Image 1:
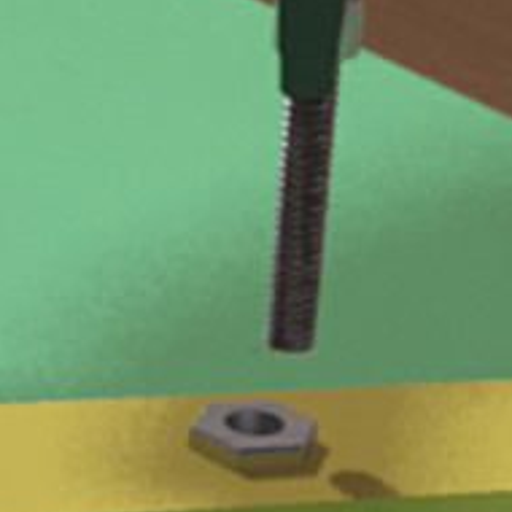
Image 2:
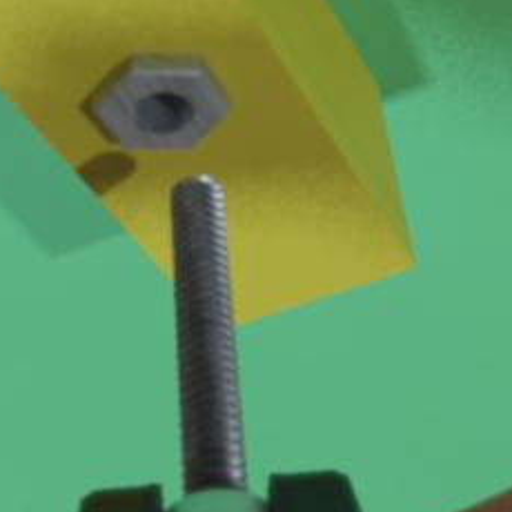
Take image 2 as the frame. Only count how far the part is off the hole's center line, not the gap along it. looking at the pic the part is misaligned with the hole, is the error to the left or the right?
to the right
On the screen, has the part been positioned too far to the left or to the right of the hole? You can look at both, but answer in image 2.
It has been positioned too far to the right.
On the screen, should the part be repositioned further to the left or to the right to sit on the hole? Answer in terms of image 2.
It should be repositioned further to the left.
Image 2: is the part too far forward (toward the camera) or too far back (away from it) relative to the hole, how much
too far back, 2.4 mm
